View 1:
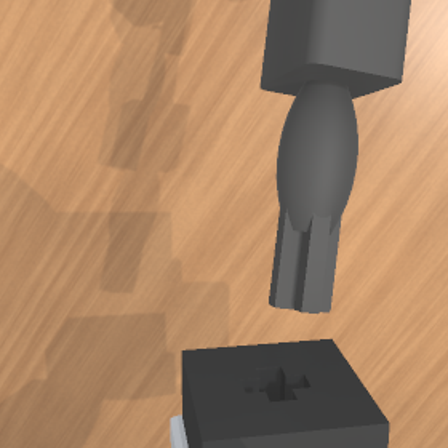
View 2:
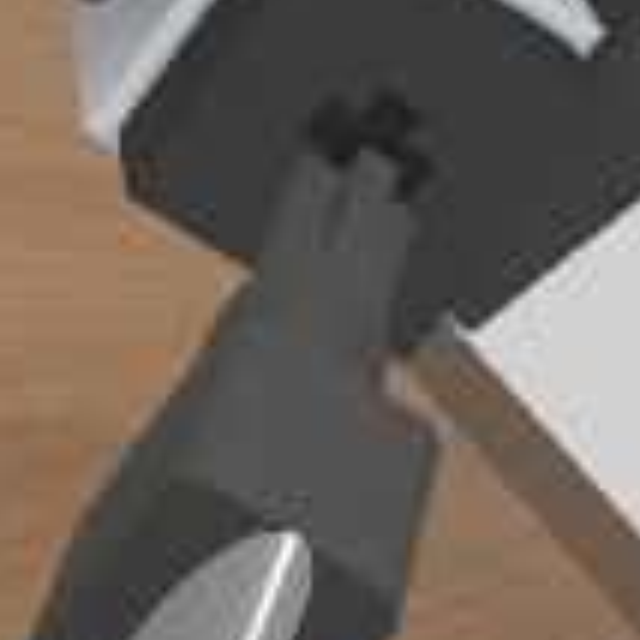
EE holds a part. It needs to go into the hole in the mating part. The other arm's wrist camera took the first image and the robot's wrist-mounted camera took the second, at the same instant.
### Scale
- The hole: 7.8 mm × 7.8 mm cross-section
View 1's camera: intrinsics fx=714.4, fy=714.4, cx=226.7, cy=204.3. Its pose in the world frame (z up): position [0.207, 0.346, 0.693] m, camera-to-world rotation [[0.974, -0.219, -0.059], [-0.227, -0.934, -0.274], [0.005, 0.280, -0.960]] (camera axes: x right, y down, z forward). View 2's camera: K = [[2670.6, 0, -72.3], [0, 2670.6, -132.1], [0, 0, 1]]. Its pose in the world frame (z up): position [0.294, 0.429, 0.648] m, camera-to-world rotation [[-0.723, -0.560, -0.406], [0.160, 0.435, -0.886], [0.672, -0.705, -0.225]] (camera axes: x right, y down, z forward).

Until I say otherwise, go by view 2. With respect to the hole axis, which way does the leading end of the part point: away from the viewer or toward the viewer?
Toward
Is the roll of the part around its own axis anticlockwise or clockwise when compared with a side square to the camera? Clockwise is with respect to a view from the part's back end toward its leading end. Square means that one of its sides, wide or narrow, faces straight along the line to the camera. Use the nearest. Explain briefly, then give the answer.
Across its leading end, its midline runs from (298, 163) to (405, 229)
Square to the camera, that would run from (292, 175) to (411, 217)
So it's rolled about 15° clockwise
Answer: Clockwise
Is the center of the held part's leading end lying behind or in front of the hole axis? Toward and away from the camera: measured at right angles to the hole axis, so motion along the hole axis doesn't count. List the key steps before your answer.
View 2: leading end at (351, 196), hole at (366, 151)
View 1: leading end at (299, 309), hole at (275, 383)
Let g be the gap along the axis, d the offset away from view 2's camera, and s the offset to the right in view 2
s ≈ -1.6 mm
In view 2 it looks 2.0 mm out along the axis: 0.42 g + 0.91 d + 0.01 s = 2.0
In view 1 it looks 8.4 mm out along the axis: 0.87 g + 0.2 d - 0.46 s = 8.4
Solving: g = 9.3 mm, d = -2.1 mm
Answer: In front
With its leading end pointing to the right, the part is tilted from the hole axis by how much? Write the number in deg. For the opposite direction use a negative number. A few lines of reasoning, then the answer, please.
Leading end at (351, 196)
30 mm back along its center line: (235, 542)
If it were straight, that would be at (443, 479)
The difference has a component of 220.1 px to the left
At about 22.29 px/mm, that's 220.1 / 22.29 = 9.9 mm
Its back end leans asin(9.9 / 30) = 19° that way, so its leading end points to the right
Answer: +19
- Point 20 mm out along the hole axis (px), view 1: (279, 221)
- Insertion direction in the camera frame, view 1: [0.00, 0.96, 0.27]
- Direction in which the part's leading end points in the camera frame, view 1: [-0.12, 0.99, -0.04]
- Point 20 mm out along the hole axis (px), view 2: (421, 308)
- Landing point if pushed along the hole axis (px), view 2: (329, 129)
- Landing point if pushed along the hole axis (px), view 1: (296, 381)
